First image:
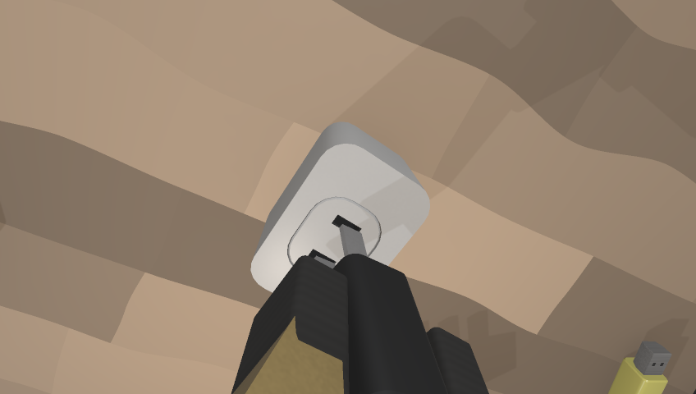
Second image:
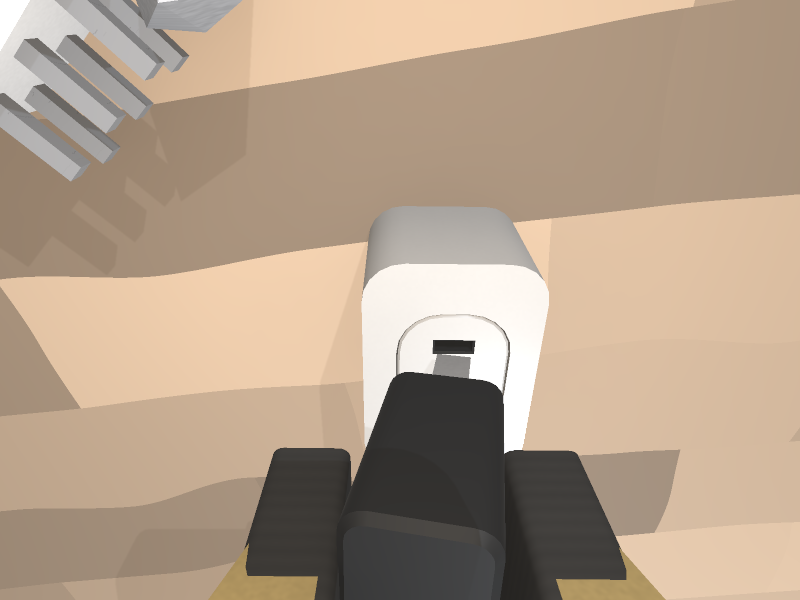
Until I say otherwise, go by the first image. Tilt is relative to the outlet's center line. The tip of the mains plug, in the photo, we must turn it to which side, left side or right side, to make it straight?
right

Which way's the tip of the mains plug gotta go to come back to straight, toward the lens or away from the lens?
Away

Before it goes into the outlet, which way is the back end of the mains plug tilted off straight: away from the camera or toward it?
The back end is tilted 12° away from the camera.

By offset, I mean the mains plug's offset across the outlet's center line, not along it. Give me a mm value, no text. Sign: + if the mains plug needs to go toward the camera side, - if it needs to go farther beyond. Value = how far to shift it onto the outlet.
-1

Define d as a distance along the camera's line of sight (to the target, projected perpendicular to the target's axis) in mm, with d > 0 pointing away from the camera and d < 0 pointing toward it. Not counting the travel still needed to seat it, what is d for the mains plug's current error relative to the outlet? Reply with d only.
-1

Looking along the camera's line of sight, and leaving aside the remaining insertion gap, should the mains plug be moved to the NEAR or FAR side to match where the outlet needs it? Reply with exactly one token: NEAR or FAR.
FAR

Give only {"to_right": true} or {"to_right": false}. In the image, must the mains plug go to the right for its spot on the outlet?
{"to_right": false}

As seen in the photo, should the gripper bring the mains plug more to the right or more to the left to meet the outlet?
It should bring it more to the left.

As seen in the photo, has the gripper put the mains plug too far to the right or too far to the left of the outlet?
It has put it too far to the right.
